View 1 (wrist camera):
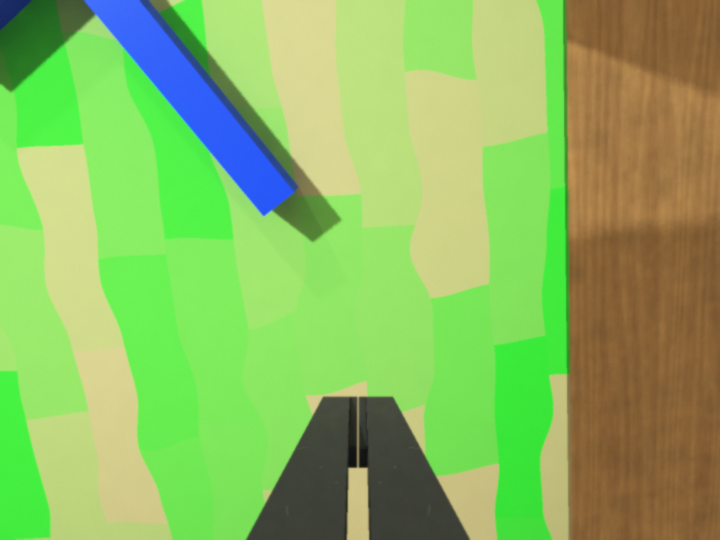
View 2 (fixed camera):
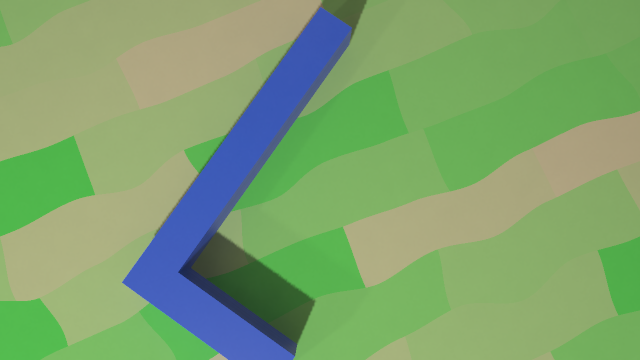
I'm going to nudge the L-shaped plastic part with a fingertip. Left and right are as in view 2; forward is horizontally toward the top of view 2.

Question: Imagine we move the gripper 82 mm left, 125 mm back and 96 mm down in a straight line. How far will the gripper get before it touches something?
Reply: About 154 mm
